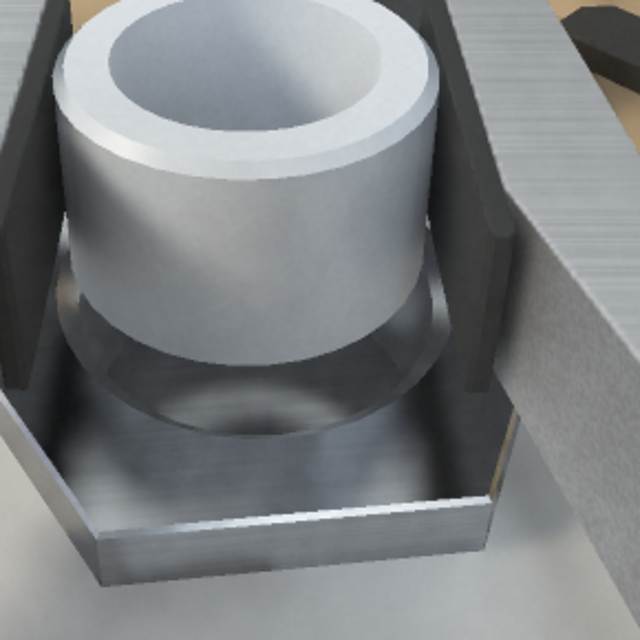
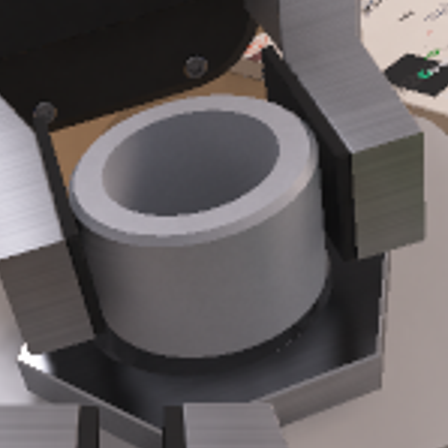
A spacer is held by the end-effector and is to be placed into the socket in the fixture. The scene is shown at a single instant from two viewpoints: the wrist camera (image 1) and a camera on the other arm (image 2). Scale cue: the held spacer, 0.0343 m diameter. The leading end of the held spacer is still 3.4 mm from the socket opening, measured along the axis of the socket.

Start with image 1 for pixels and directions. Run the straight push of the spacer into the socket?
Not yet. Swing the spacer's tail end 2° closer to the camera, pivoting on its leading end. Shift the spacer 1 mm right and 2 mm closer to the camera. Then slide it straight in.
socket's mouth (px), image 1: (255, 276)
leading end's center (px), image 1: (245, 235)
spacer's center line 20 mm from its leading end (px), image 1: (245, 59)
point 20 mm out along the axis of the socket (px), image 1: (256, 108)
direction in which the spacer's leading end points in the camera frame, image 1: [0.01, 0.87, 0.49]
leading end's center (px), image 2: (210, 277)
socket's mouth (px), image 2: (204, 288)
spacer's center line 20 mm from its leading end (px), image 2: (189, 163)
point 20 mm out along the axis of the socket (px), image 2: (182, 176)
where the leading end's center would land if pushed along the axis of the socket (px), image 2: (213, 294)
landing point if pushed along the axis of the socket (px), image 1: (245, 261)
